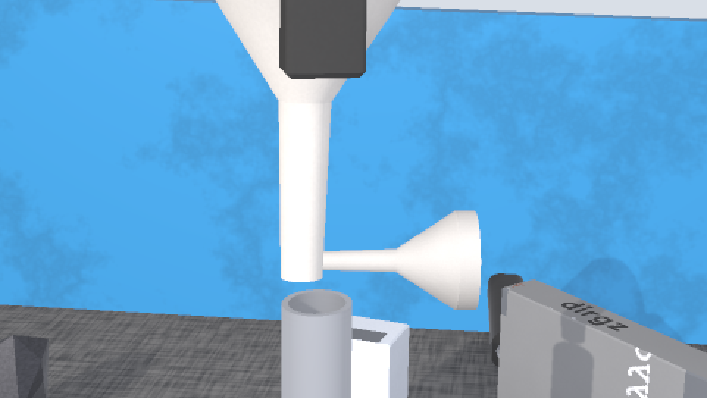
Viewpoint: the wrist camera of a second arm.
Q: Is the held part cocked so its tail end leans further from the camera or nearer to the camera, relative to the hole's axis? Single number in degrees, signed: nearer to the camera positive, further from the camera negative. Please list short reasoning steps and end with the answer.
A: Tip at (301,276)
30 mm back along its center line: (304,140)
If it were straight, that would be at (302,143)
The difference has a component of 3.4 px further from the camera
At about 1.08 px/mm, that's 3.4 / 1.08 = 3.1 mm
Its tail end leans asin(3.1 / 30) = 6° that way, so its tip points nearer to the camera
Answer: -6

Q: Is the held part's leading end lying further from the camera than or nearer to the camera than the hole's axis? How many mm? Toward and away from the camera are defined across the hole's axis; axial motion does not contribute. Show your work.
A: Tip at (301,276), hole at (317,302)
Gap along the axis ≈ 7.4 mm
Pushed straight in, it lands at (301,308)
Its miss has a component of 5.8 px nearer to the camera
Scale that way ≈ 1.74 px/mm
Offset = 5.8 / 1.74 = 3.3 mm
Answer: 3.3 mm nearer
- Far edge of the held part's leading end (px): (301,271)
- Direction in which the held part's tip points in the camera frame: [-0.03, 1.00, 0.08]
